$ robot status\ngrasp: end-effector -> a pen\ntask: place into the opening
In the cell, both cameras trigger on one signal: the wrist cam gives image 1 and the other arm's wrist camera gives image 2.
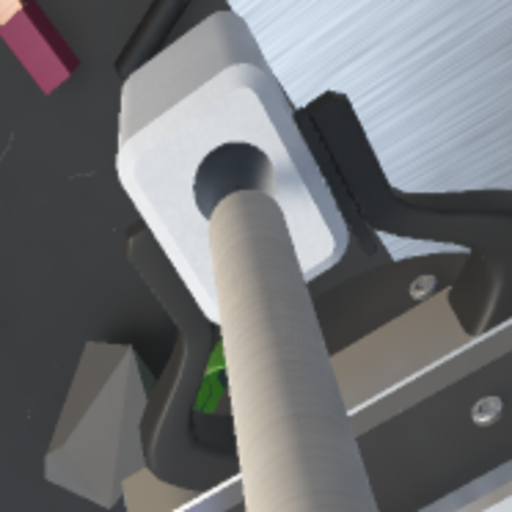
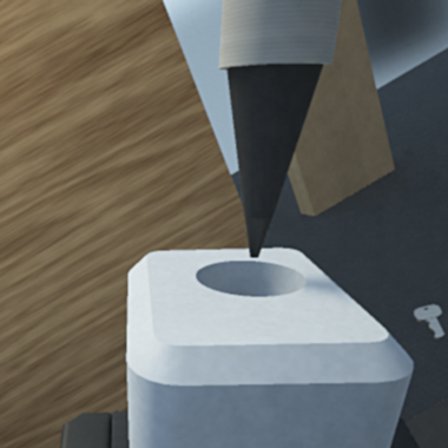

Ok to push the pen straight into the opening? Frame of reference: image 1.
Yes. It's lined up and straight, so push it straight in.
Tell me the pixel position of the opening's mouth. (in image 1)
(235, 187)
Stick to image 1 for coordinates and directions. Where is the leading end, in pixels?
(237, 189)
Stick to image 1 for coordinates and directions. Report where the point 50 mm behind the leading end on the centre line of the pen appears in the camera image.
(272, 345)
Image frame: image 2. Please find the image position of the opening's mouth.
(249, 276)
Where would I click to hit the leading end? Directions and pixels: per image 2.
(254, 256)
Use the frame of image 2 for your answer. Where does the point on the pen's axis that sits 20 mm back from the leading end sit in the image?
(279, 16)
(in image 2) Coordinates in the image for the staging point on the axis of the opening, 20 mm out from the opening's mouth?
(272, 46)
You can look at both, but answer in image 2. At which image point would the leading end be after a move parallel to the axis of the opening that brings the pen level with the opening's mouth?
(252, 276)
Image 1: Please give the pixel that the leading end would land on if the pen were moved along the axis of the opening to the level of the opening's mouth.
(236, 184)
